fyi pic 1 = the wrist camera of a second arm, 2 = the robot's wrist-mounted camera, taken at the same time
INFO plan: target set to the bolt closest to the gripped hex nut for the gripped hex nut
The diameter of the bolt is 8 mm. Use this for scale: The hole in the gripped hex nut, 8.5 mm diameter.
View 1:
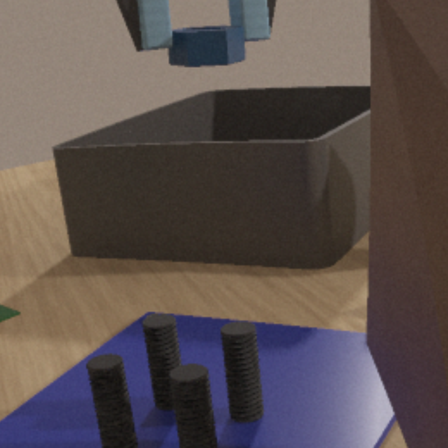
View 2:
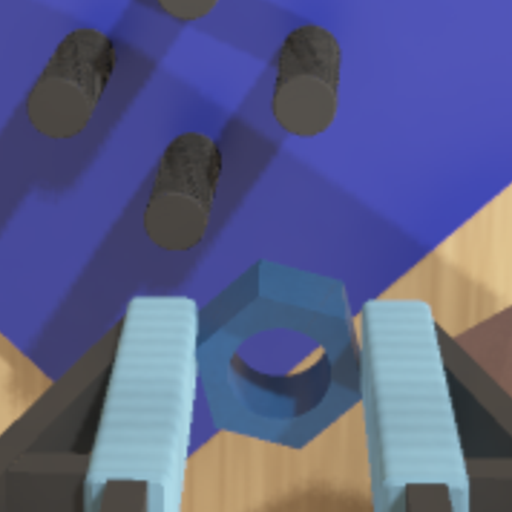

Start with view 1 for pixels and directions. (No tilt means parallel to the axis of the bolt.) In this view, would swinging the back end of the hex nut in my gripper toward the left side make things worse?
No
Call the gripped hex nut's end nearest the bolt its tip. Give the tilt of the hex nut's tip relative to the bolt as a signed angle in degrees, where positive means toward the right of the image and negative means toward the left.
-3°
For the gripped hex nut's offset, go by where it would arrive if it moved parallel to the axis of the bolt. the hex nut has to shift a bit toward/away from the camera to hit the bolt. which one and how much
away, 0.7 mm
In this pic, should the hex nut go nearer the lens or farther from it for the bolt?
Farther
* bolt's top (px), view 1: [237, 327]
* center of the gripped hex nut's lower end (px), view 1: [207, 62]
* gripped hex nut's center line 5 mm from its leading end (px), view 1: [205, 37]
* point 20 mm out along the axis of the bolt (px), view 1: [227, 238]
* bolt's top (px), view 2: [304, 106]
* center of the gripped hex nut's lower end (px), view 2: [280, 332]
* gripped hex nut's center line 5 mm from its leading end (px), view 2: [279, 362]
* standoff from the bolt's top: 56.5 mm
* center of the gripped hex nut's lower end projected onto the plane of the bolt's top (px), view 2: [304, 112]
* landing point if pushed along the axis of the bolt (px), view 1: [239, 328]
